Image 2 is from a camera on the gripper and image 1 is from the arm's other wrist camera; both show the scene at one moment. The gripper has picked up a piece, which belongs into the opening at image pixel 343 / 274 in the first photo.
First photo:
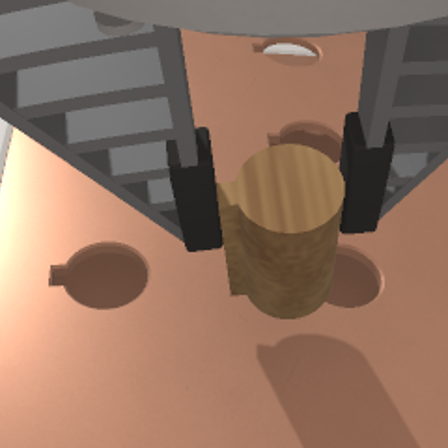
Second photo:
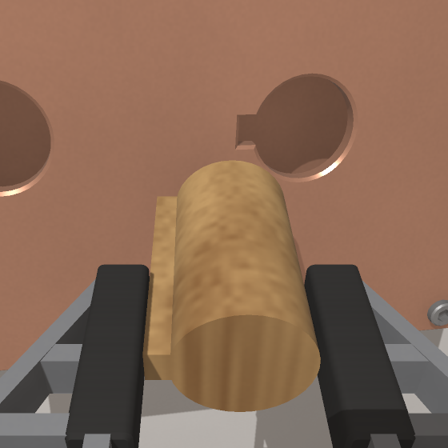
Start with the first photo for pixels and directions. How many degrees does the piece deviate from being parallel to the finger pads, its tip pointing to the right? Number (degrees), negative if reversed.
0
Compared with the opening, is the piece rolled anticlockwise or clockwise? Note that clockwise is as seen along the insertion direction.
anticlockwise
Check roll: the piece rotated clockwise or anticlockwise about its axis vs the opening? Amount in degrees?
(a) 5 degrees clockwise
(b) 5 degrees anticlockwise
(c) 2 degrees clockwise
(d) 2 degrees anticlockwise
d
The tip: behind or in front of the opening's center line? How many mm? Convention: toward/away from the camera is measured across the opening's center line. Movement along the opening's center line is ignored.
in front, 15 mm
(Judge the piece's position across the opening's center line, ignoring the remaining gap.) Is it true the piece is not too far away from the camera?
Yes
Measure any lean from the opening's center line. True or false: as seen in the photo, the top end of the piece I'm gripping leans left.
True
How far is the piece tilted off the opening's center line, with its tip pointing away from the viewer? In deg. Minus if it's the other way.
14
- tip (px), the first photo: [287, 279]
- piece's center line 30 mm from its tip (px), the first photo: [289, 200]
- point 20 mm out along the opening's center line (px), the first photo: [362, 215]
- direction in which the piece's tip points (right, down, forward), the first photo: [0.00, 0.34, 0.94]
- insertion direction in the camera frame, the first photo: [-0.14, 0.54, 0.83]
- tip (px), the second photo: [229, 208]
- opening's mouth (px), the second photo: [305, 130]
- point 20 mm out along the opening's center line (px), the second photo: [350, 165]
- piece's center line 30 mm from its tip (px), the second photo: [241, 340]
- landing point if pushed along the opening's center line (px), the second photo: [217, 186]
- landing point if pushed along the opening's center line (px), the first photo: [280, 308]
